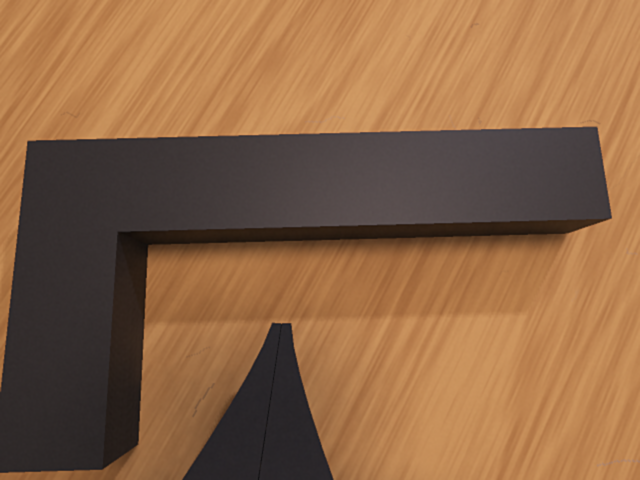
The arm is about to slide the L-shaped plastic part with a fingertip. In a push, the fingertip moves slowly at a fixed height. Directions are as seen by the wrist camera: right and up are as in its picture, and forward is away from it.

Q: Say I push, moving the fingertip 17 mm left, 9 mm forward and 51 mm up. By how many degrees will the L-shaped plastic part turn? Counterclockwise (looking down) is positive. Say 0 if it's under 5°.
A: 0

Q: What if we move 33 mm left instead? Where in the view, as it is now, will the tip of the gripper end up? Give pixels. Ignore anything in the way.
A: (162, 337)
